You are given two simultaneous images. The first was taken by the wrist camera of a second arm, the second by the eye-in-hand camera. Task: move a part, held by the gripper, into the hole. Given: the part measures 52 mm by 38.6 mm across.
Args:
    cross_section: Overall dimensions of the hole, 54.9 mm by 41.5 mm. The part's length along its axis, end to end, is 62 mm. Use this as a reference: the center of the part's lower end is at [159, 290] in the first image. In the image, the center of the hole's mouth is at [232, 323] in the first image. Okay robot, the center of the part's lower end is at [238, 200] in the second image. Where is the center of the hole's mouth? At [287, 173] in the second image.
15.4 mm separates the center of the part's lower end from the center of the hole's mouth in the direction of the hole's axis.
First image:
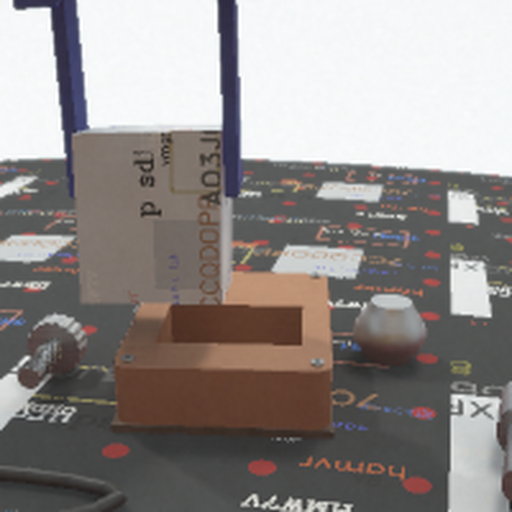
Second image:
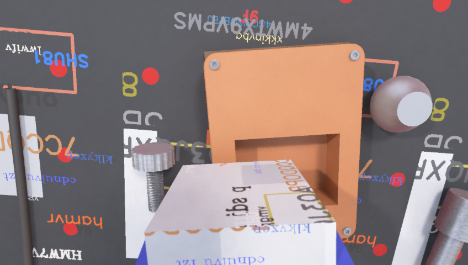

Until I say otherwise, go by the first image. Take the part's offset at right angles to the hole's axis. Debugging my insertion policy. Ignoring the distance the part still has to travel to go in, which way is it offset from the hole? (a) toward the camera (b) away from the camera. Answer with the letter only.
a

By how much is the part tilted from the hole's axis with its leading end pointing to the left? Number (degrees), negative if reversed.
+1

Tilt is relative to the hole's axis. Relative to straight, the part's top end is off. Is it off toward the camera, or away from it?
away

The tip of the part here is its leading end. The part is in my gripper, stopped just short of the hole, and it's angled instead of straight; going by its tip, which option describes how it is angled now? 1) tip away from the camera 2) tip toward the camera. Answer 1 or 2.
2
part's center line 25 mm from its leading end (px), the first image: [157, 226]
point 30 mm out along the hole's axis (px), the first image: [230, 250]
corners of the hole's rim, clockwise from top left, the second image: [234, 140], [339, 133], [337, 204], [239, 210]
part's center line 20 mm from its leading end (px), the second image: [239, 219]
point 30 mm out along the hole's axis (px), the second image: [300, 200]
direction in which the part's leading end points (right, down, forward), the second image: [-0.01, -0.18, 0.98]
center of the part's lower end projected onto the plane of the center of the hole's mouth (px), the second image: [238, 186]
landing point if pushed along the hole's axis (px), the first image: [161, 327]
